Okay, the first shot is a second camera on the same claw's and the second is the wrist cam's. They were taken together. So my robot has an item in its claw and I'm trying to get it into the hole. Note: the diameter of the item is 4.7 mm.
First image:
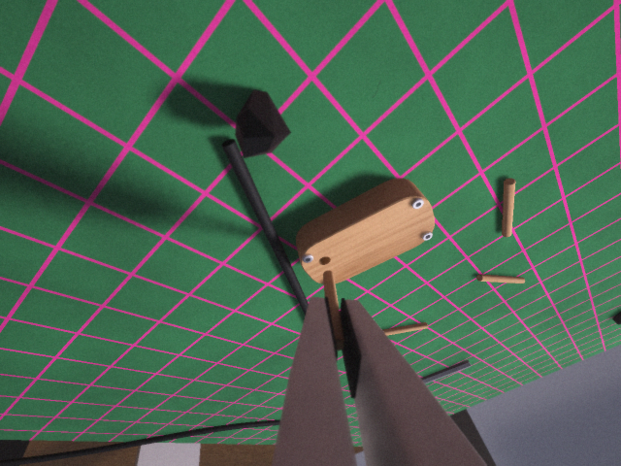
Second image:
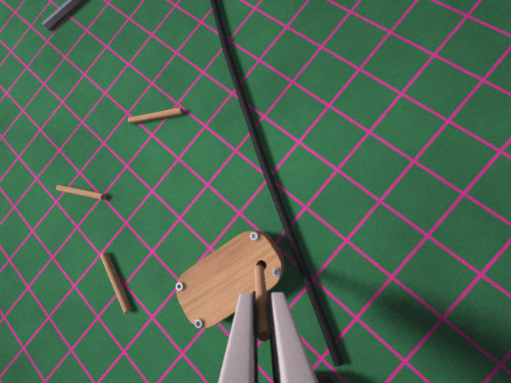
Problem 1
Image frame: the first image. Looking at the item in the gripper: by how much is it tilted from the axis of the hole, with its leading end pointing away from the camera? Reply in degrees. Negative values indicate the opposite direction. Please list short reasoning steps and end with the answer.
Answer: If it were straight, the item would be seen about 53° from end-on
It's seen about 30° from end-on
Its back end leans 53 - 30 = 23° nearer to the camera, so its leading end points further from the camera
Answer: 23
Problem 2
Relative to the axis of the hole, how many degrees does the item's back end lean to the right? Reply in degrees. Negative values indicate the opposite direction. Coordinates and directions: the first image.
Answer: -5
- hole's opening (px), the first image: [324, 260]
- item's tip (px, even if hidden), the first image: [328, 274]
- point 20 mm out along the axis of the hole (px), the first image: [336, 296]
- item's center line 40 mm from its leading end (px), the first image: [336, 340]
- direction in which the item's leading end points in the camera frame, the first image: [0.00, -0.37, 0.93]
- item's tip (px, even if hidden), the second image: [259, 269]
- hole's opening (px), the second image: [261, 265]
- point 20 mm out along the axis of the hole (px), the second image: [253, 272]
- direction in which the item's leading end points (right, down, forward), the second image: [-0.02, -0.20, 0.98]
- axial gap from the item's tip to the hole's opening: 8.4 mm
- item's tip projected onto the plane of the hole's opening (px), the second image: [262, 266]
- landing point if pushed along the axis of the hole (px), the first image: [323, 260]
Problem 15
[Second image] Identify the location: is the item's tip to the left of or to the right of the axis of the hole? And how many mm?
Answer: right, 0.5 mm
